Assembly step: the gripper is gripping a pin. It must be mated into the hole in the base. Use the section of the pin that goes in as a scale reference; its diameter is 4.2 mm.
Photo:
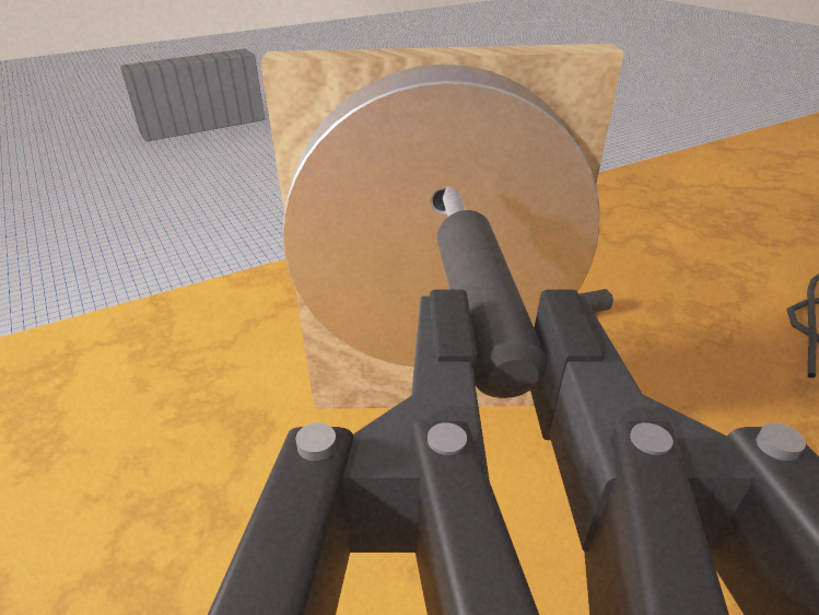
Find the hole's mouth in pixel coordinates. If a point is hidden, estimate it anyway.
(443, 201)

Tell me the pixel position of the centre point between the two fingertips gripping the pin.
(497, 333)

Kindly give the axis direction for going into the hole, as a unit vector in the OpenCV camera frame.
[0.00, -0.64, 0.77]

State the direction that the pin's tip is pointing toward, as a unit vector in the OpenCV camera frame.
[-0.07, -0.64, 0.76]

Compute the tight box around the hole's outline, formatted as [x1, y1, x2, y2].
[432, 190, 455, 211]

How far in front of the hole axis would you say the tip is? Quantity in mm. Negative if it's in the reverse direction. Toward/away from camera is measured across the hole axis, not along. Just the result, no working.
+19.1

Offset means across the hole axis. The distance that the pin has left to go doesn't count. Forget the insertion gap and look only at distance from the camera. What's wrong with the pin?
Too close to the camera.

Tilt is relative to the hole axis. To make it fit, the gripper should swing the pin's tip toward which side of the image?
Right

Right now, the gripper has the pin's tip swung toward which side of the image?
Left

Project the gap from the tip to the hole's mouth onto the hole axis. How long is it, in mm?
33.5 mm

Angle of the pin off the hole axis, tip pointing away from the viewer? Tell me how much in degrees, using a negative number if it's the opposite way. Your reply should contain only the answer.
-1

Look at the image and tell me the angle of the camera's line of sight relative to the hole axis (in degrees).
25

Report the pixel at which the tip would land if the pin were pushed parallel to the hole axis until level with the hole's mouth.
(439, 140)

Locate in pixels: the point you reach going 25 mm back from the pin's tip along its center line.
(464, 234)

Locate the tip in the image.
(447, 187)
